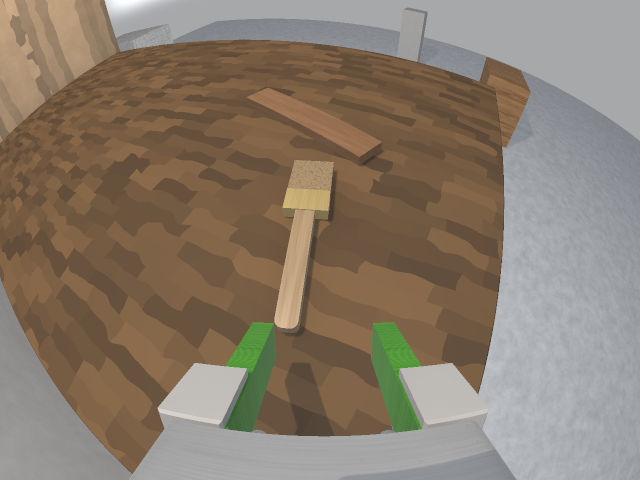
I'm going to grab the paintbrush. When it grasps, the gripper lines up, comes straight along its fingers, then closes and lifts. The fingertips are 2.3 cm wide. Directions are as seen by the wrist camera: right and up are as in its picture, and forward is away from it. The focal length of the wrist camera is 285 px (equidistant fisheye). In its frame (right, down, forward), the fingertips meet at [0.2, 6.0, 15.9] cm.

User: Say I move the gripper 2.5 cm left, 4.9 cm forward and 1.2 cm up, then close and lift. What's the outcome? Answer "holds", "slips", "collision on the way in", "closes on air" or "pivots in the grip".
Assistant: holds

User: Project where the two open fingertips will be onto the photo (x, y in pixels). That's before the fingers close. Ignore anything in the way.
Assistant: [251, 303] and [327, 304]

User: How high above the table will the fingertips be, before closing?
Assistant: 1.3 cm

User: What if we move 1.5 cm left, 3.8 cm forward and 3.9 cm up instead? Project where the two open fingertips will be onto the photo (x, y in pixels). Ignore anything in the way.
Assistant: [261, 268] and [342, 269]

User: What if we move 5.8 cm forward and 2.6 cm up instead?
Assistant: [285, 283] and [359, 283]

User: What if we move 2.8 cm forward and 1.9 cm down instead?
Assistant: [282, 352] and [363, 352]

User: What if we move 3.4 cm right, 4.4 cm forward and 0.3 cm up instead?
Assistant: [329, 317] and [405, 315]
